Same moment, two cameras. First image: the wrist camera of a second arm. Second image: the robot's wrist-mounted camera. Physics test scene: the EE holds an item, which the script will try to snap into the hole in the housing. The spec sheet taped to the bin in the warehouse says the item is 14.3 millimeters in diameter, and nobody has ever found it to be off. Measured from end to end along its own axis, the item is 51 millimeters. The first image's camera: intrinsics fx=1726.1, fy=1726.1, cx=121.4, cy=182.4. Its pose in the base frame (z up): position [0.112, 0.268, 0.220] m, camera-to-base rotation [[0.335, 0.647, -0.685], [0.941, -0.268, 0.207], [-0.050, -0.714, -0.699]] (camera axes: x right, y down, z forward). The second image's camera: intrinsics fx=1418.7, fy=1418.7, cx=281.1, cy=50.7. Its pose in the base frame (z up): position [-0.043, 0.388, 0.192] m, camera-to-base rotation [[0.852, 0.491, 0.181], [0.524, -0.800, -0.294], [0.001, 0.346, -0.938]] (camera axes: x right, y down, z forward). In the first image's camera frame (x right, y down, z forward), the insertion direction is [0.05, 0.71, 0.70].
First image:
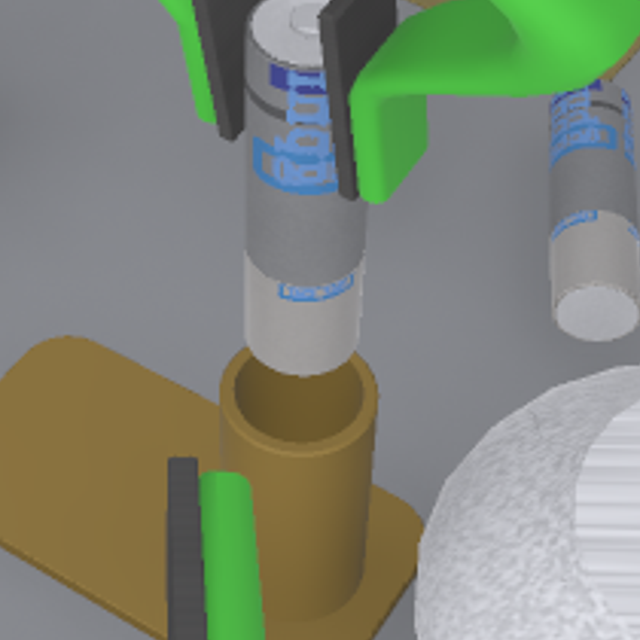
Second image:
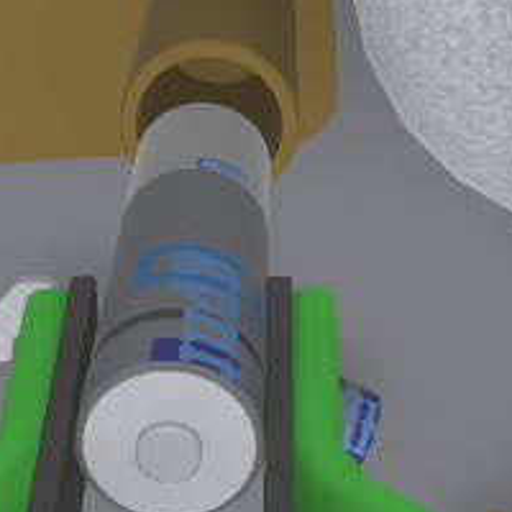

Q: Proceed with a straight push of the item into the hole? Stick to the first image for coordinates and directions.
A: Yes. It's lined up and straight, so slide it straight in.
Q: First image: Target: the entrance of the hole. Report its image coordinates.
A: (298, 390)
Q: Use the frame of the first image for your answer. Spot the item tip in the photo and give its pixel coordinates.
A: (301, 333)
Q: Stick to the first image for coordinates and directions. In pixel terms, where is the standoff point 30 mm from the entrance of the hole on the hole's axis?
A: (304, 230)
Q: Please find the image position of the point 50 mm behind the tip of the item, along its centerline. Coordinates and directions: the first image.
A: (312, 25)
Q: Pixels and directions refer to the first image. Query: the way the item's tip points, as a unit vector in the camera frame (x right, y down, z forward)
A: [0.05, 0.71, 0.70]
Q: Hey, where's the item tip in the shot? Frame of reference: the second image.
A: (203, 162)
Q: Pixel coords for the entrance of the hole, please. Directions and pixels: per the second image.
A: (209, 125)
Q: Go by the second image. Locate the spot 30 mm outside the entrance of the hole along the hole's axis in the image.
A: (194, 251)
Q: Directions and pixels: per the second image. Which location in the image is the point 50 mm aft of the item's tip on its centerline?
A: (169, 446)
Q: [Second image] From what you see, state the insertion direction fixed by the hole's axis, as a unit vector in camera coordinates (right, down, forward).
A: [0.00, -0.35, 0.94]
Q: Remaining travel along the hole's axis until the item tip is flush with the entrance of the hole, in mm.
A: 11.0 mm
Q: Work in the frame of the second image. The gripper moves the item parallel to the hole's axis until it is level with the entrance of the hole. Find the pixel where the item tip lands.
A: (208, 122)
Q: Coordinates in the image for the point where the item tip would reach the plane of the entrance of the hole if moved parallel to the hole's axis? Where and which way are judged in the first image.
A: (299, 388)
